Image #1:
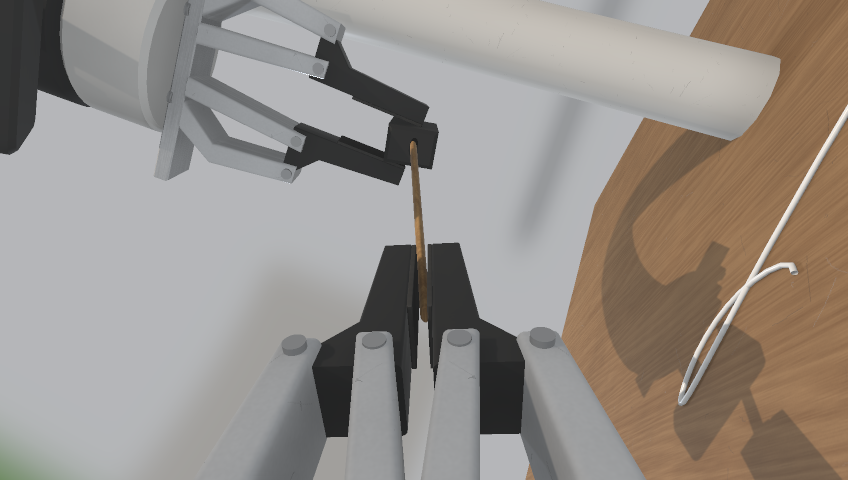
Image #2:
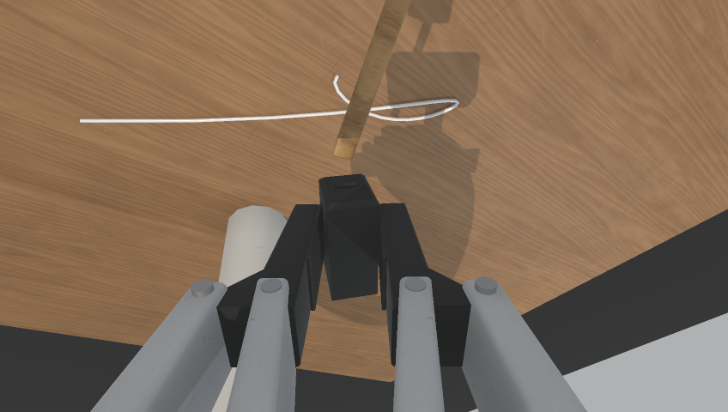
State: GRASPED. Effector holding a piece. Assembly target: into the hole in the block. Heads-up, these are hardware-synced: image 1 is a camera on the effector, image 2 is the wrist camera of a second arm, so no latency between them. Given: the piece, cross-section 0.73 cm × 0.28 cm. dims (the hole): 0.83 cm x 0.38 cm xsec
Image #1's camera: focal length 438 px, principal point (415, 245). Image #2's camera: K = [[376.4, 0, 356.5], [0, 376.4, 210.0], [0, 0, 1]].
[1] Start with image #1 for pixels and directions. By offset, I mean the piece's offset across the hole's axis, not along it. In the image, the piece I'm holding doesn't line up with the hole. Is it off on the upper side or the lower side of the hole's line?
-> upper
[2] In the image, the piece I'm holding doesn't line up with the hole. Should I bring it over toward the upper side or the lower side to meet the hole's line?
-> lower
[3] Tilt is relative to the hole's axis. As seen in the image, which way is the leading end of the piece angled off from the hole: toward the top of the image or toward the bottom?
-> top
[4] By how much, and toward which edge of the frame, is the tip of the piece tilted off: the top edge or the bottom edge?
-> 24° toward the top edge
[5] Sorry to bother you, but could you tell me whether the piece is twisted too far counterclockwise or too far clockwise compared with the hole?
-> Counterclockwise
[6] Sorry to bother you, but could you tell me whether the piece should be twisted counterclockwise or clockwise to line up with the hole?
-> Clockwise
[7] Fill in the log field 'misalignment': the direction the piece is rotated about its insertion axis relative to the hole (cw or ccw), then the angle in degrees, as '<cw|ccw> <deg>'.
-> ccw 13
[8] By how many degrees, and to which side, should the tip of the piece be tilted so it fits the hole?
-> 3° to the right
